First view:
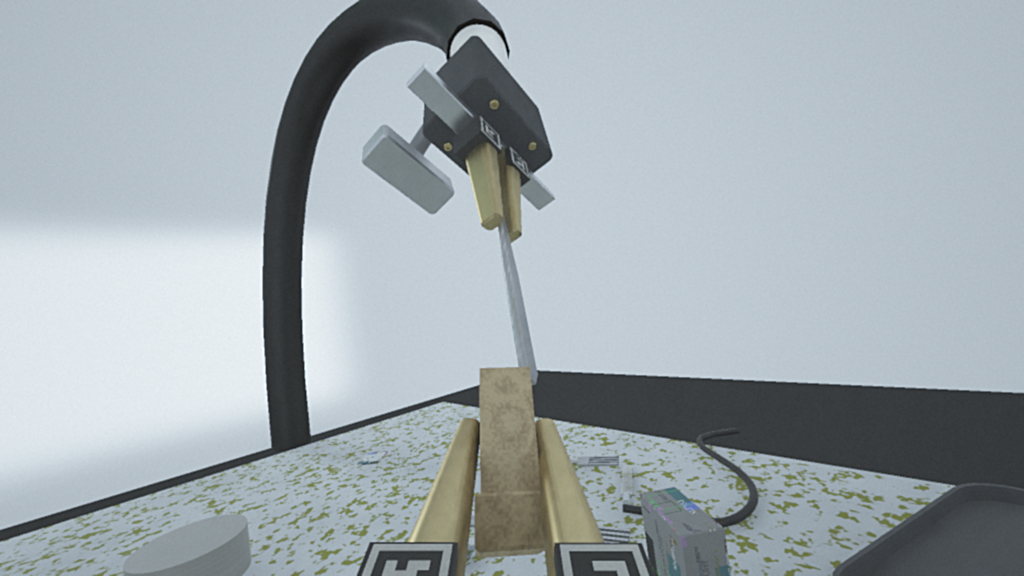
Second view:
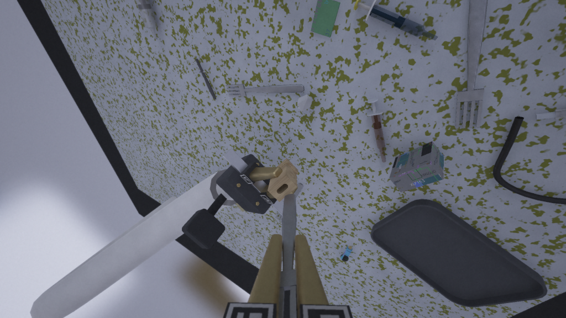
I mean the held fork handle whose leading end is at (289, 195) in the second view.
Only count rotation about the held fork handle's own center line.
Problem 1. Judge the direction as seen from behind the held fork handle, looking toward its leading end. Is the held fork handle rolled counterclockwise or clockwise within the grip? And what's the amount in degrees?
counterclockwise, 12.4 deg
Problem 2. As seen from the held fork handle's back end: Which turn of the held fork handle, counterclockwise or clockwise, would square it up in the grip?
clockwise
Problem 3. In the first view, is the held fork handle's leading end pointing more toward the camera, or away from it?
toward
